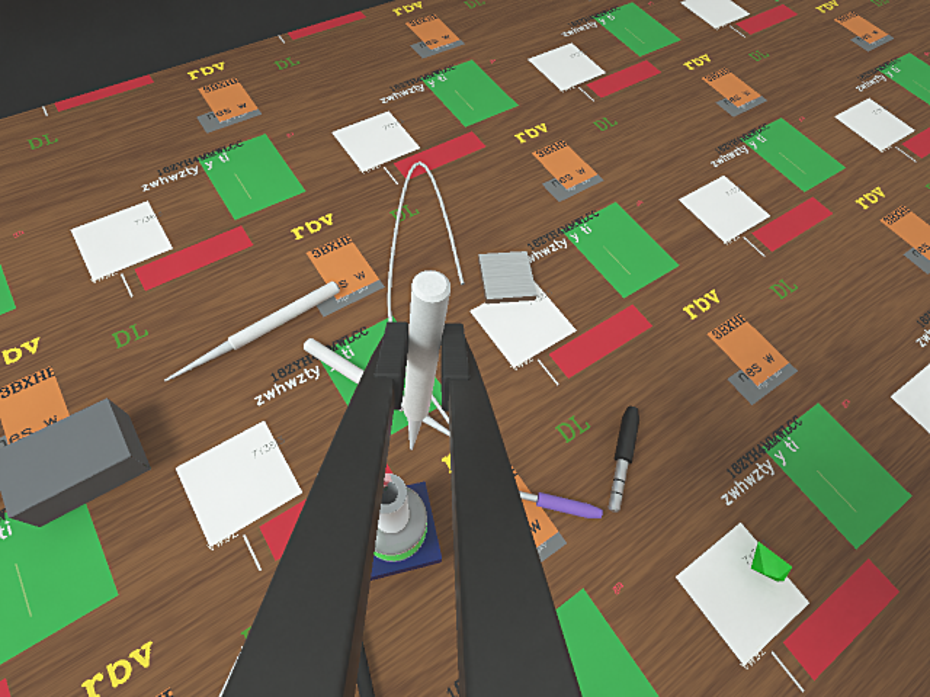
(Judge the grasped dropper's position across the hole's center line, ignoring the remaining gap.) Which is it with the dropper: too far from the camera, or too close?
Too far from the camera, 15.3 mm.
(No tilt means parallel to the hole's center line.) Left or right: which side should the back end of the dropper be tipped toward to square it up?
Left
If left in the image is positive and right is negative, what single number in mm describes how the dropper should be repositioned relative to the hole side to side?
+12.1 mm
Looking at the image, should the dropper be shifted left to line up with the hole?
Yes
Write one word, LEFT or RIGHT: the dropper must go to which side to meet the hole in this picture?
LEFT
